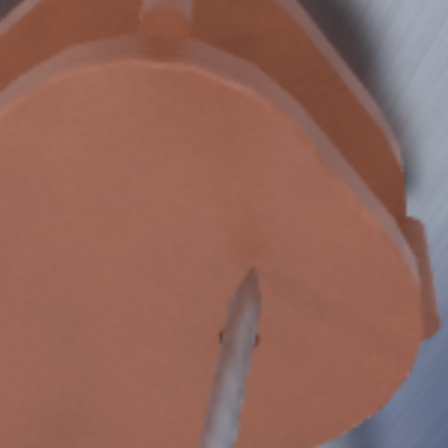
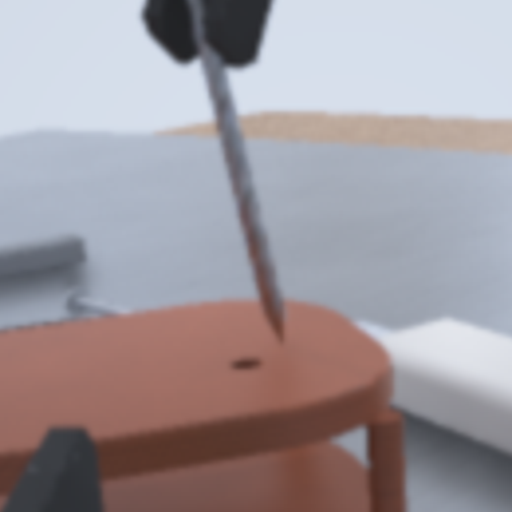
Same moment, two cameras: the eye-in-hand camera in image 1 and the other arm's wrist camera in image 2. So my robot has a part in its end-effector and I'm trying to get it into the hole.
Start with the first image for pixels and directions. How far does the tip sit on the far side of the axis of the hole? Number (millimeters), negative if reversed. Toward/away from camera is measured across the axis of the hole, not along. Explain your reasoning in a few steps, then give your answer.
The first image: tip at (253, 269), hole at (239, 338)
The second image: tip at (282, 342), hole at (246, 363)
Let g be the gap along the axis, d the offset away from the first image's camera, and s the offset to the right in the first image
s ≈ 1.3 mm
In the first image it looks -7.3 mm out along the axis: 0.65 g + 0.76 d - 0.01 s = -7.3
In the second image it looks 2.7 mm out along the axis: 0.95 g - 0.27 d - 0.13 s = 2.7
Solving: g = 0.2 mm, d = -9.8 mm
Final answer: -9.8
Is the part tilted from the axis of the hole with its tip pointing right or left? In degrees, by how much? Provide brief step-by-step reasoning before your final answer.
Tip at (253, 269)
20 mm back along its center line: (222, 414)
If it were straight, that would be at (250, 400)
The difference has a component of 27.7 px left
At about 10.81 px/mm, that's 27.7 / 10.81 = 2.6 mm
Its rear end leans asin(2.6 / 20) = 7° that way, so its tip points right
Final answer: Right, 7 deg
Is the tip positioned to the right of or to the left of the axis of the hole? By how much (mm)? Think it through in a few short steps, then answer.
Tip at (253, 269), hole at (239, 338)
Gap along the axis ≈ 0.2 mm
Pushed straight in, it lands at (253, 268)
Its miss has a component of 12.4 px right
Scale that way ≈ 9.35 px/mm
Offset = 12.4 / 9.35 = 1.3 mm
Final answer: Right, 1.3 mm
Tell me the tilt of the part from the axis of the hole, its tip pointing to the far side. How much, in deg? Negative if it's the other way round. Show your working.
If it were straight, the part would be seen about 37° from end-on
It's seen about 43° from end-on
Its rear end leans 43 - 37 = 6° to the far side, so its tip points to the near side
Final answer: -6
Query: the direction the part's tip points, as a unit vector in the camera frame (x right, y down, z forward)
[0.23, -0.78, 0.59]
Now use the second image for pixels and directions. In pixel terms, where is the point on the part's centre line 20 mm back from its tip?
(248, 209)
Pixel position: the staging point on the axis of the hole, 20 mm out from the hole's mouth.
(234, 219)
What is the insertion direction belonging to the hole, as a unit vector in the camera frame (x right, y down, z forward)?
[0.06, 0.97, 0.24]
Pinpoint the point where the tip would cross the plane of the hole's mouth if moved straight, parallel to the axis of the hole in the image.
(282, 343)
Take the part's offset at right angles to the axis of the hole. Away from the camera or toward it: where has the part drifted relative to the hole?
Away from it
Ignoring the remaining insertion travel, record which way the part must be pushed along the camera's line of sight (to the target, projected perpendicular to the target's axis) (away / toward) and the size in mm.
Toward, 8.3 mm
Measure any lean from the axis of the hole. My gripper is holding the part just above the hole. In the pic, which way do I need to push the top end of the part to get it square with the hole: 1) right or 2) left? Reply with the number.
1
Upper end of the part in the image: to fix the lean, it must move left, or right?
right
